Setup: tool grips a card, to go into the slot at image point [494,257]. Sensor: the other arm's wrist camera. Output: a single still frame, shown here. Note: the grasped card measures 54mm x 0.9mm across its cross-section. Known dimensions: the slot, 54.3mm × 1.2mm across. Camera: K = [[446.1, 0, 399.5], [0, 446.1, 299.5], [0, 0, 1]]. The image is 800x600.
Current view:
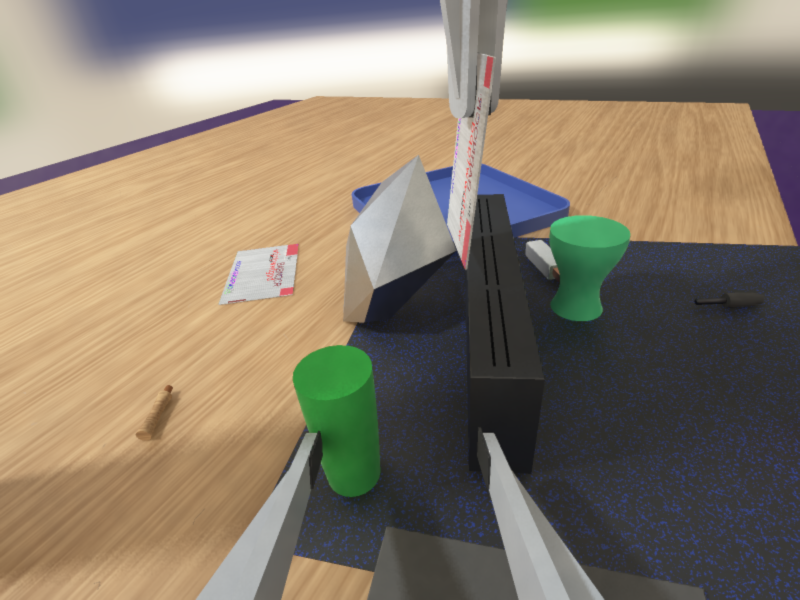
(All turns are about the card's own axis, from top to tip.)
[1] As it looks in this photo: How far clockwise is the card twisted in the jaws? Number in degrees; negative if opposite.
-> 28

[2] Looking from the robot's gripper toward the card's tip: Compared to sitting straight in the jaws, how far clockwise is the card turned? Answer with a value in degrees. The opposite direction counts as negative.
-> 28

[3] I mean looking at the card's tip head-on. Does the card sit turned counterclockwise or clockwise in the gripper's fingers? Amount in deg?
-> counterclockwise, 28°
